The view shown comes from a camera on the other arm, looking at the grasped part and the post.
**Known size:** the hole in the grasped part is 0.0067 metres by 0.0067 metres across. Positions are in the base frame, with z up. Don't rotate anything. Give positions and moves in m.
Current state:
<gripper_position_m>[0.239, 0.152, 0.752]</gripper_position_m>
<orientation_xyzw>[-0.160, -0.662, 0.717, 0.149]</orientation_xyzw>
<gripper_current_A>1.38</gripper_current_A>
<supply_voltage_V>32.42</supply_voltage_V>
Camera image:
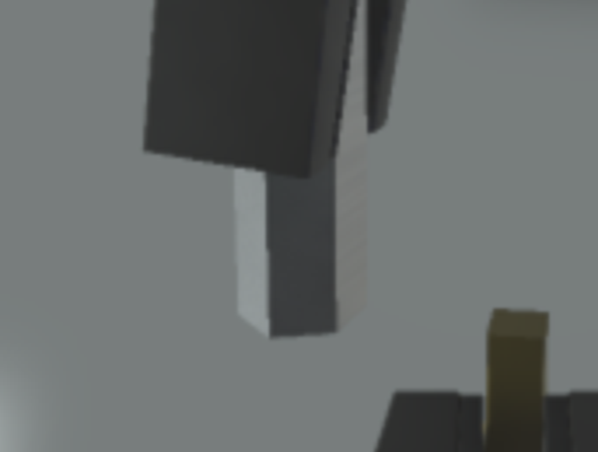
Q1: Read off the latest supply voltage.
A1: 32.42 V

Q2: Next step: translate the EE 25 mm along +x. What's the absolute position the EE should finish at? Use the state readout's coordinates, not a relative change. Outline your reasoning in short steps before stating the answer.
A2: Now at [0.239, 0.152, 0.752]
Move by [0.025, 0.000, 0.000]
x: 0.239 + 0.025 = 0.264
y: 0.152 + 0.000 = 0.152
z: 0.752 + 0.000 = 0.752
=> [0.264, 0.152, 0.752]
